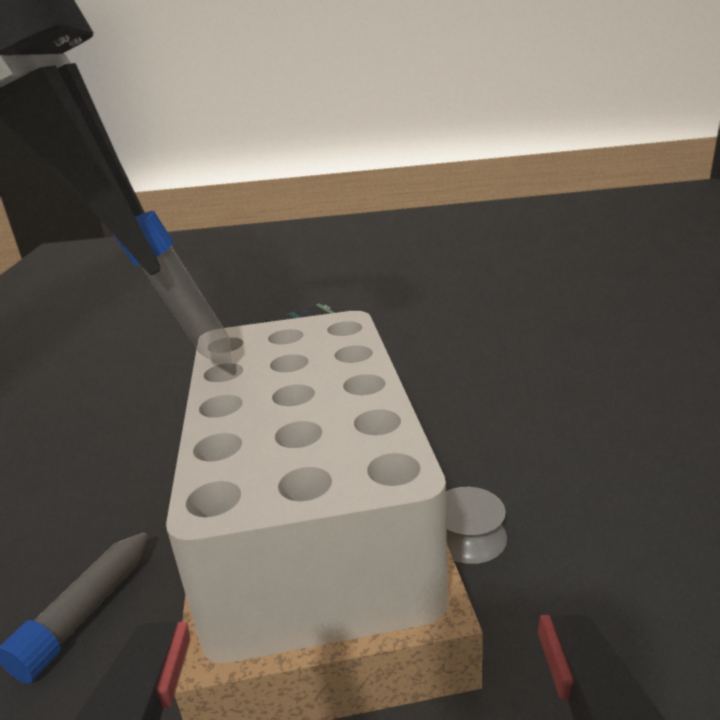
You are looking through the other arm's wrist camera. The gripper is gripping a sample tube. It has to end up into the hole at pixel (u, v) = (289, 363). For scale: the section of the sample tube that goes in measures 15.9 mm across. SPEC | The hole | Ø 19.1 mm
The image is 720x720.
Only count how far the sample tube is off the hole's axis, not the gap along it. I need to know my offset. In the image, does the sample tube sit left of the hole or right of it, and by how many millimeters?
Left of it, 29.0 mm

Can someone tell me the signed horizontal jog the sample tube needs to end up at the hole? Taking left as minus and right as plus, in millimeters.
+29.0 mm

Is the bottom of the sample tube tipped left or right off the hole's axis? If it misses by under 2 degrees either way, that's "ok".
right

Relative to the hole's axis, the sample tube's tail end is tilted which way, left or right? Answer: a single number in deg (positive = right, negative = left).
-20

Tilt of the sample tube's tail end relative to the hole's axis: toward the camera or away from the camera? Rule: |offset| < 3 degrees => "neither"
neither

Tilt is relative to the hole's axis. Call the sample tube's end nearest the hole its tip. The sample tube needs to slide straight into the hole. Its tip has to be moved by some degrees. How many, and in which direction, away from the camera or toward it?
2 degrees, toward the camera.
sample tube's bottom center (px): (228, 366)
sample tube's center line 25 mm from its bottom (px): (201, 326)
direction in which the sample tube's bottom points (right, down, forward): [0.40, 0.77, 0.50]
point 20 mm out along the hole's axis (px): (283, 325)
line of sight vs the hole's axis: 63 degrees
